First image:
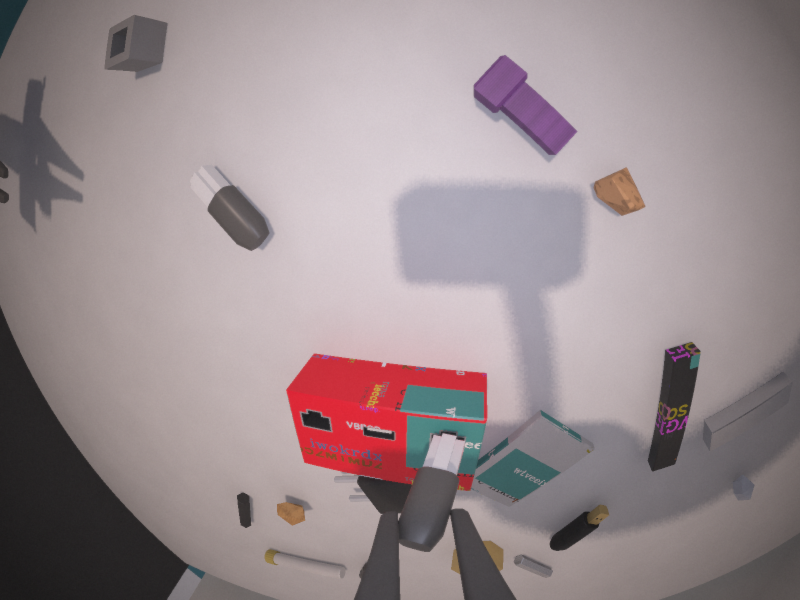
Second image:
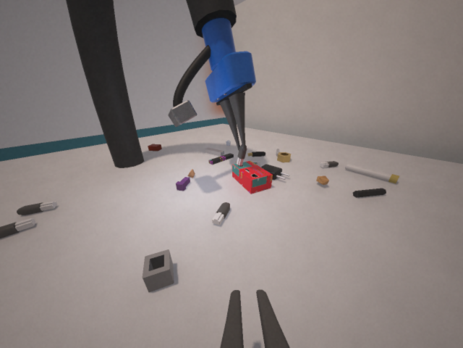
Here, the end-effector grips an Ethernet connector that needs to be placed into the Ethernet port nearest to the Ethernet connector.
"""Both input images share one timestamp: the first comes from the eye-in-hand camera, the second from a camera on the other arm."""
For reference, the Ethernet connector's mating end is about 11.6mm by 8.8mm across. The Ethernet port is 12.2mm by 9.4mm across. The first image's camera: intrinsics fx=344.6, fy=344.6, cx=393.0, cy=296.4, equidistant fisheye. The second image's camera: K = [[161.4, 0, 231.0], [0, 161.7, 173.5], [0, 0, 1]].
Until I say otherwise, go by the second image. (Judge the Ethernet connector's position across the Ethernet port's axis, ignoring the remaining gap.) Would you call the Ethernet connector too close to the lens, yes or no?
Yes

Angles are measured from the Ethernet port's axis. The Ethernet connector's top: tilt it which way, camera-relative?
Away from the camera.

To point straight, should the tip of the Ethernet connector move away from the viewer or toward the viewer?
toward

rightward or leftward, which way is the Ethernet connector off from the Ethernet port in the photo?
leftward

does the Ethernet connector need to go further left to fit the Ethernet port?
no

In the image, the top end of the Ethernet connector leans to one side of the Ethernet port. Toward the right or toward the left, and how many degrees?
Toward the right, 12°

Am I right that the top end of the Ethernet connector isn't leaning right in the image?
No

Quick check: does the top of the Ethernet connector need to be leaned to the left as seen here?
Yes.
